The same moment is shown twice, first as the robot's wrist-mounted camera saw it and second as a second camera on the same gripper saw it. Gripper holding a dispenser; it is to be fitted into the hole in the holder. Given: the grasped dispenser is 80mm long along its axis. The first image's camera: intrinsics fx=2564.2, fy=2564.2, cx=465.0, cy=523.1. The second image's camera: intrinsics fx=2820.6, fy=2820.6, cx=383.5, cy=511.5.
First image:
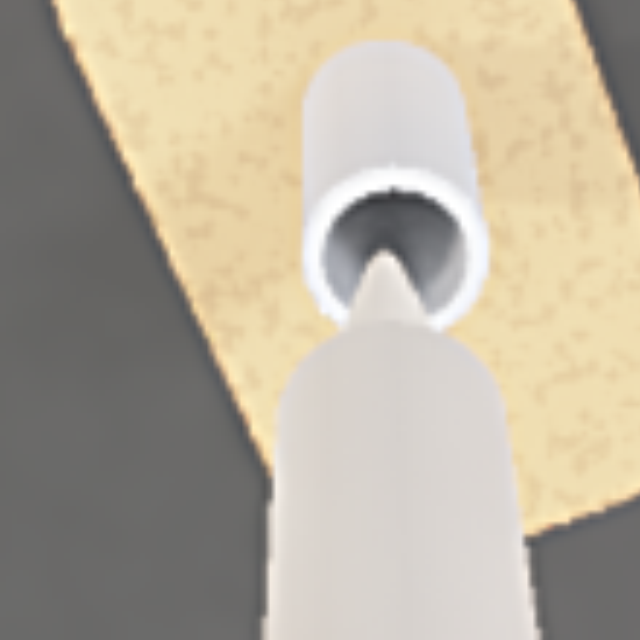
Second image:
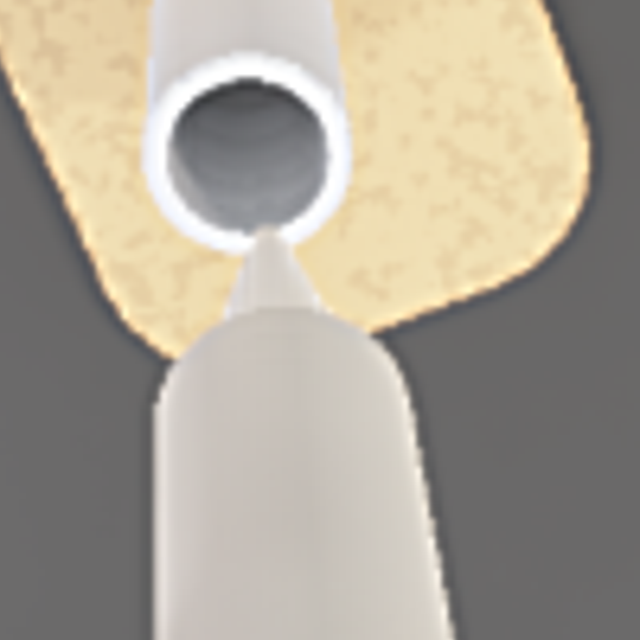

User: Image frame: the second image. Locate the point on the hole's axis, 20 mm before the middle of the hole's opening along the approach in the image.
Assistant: [253, 258]
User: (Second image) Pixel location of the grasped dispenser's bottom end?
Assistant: [267, 241]
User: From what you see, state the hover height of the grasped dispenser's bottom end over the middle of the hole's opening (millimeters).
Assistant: 9.2
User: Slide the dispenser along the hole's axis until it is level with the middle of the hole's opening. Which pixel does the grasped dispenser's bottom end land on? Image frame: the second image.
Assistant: [264, 195]
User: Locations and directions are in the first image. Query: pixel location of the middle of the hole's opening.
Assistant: [395, 258]
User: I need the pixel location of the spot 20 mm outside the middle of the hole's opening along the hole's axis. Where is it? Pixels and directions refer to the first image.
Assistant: [404, 360]
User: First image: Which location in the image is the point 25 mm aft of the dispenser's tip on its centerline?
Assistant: [390, 401]
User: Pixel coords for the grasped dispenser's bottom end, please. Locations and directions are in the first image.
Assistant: [384, 267]
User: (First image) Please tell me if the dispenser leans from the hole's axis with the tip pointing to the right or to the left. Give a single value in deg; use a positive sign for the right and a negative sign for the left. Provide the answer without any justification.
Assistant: 1
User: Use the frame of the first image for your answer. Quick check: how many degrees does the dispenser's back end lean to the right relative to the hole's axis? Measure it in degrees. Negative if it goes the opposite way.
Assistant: -1
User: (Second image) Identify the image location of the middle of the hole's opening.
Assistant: [248, 157]
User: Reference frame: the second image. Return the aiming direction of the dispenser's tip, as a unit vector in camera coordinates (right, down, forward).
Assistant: [-0.07, -0.46, 0.89]
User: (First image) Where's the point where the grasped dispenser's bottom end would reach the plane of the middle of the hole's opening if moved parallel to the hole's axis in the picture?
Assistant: [380, 223]
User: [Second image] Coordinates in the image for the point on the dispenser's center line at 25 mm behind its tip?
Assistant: [281, 392]
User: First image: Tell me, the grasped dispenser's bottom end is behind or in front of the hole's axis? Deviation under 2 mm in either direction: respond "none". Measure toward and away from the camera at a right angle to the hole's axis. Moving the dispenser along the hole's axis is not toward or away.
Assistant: In front
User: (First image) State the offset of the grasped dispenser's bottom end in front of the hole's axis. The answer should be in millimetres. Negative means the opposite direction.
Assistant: 3.0
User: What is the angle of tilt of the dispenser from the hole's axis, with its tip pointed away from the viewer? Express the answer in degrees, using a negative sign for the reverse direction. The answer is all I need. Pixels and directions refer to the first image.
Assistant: 1
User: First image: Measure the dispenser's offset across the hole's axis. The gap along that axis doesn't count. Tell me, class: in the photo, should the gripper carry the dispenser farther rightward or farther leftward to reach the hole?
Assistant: It should carry it farther rightward.
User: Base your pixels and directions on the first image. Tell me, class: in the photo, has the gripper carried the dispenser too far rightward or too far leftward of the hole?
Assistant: It has carried it too far leftward.
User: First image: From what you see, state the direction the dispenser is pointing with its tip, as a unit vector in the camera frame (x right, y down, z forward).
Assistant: [-0.04, -0.45, 0.89]
